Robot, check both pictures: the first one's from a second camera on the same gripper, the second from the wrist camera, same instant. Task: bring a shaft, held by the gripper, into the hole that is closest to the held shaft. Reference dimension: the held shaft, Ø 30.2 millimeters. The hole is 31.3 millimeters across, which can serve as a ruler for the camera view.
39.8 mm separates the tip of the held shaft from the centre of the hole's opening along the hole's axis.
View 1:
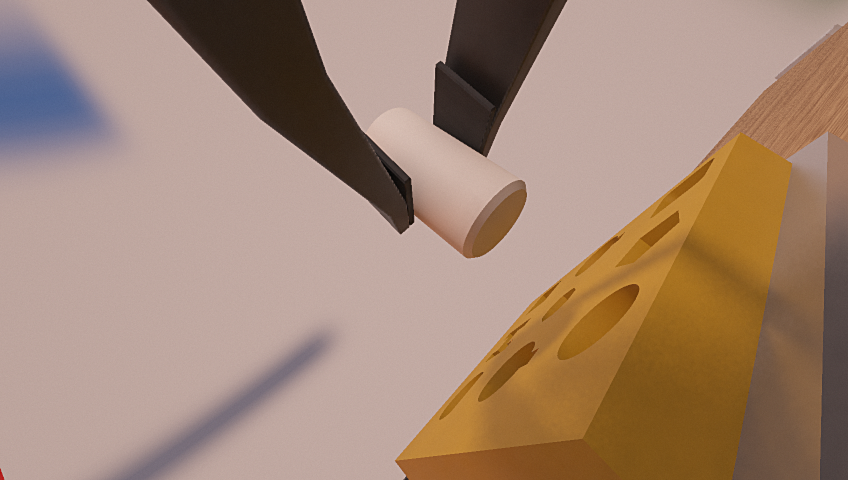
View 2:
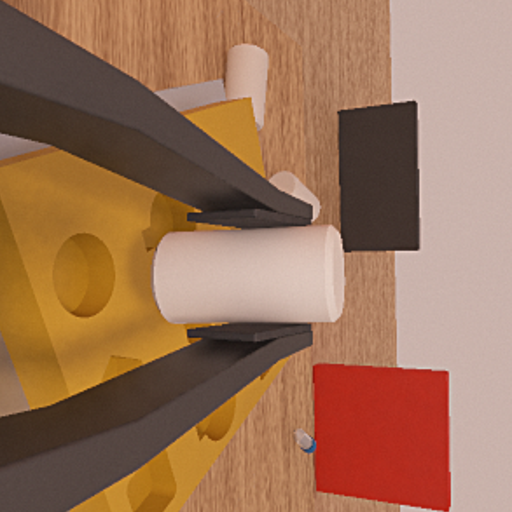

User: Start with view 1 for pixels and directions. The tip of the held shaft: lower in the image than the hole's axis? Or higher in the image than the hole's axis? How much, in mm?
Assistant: 2.7 mm higher
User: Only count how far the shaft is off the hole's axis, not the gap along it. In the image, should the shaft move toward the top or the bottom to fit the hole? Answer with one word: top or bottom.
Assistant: bottom
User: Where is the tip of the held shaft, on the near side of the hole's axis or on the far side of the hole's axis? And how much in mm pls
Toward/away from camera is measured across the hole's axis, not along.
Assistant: 3.5 mm to the near side
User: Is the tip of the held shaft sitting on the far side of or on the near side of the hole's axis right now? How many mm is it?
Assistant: 3.5 mm to the near side
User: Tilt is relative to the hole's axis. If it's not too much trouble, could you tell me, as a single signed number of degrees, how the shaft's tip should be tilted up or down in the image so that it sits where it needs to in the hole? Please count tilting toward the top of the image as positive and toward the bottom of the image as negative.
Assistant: -5.1°
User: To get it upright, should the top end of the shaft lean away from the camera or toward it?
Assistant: toward
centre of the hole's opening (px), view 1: (595, 321)
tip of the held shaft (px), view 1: (500, 224)
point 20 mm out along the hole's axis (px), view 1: (542, 274)
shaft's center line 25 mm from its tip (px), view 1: (444, 184)
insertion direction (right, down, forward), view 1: [0.69, 0.67, -0.27]
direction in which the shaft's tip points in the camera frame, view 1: [0.68, 0.59, -0.44]
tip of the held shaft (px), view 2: (169, 278)
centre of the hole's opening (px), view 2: (86, 275)
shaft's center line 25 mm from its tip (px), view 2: (241, 276)
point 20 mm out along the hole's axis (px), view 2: (129, 274)
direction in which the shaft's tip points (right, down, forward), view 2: [-0.97, 0.03, 0.23]
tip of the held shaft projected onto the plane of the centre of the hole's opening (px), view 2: (77, 278)
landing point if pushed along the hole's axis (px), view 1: (604, 317)
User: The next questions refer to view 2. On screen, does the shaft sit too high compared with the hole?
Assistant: No
